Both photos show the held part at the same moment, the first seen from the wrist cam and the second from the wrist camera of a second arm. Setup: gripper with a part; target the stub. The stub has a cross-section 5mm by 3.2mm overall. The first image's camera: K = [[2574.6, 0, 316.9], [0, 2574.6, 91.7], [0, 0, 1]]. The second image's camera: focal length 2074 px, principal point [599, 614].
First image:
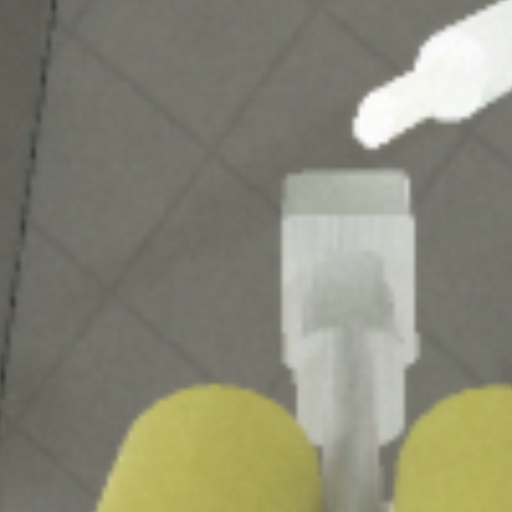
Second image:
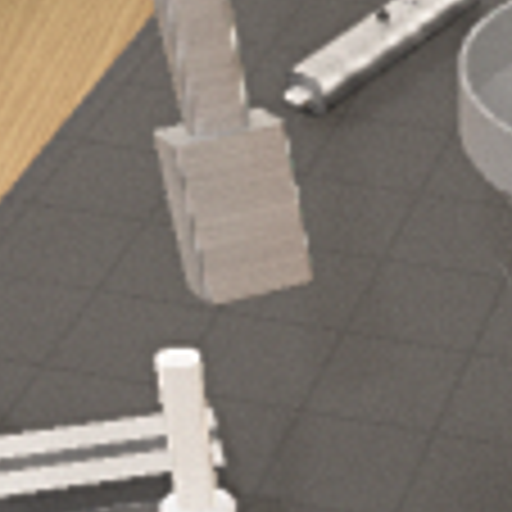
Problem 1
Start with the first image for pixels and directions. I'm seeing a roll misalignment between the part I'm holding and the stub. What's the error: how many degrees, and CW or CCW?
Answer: 22° CCW

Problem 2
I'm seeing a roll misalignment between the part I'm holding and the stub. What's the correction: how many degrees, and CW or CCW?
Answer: 22° CW
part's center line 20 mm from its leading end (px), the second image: [214, 110]
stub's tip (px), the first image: [375, 119]
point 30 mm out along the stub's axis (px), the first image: [252, 189]
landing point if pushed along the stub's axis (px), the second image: [256, 339]

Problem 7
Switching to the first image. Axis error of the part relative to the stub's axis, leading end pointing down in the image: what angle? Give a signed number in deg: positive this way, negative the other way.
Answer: 1

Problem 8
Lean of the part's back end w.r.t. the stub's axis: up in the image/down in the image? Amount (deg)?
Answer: 1° up
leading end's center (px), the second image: [250, 284]
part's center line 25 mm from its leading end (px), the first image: [348, 312]
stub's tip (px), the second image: [177, 357]
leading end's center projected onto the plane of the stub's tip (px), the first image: [376, 222]

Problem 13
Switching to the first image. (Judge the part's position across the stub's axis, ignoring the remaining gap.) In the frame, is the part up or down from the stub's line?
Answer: It's down from the line in the frame.

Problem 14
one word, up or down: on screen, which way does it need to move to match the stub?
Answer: up
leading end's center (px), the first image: [347, 241]
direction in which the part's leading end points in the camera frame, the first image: [0.01, -0.16, 0.99]

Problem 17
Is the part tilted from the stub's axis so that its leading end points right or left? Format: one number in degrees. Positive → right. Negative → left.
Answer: -20

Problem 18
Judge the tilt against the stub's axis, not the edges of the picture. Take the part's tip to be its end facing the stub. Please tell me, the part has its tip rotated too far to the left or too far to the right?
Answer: Too far to the left.
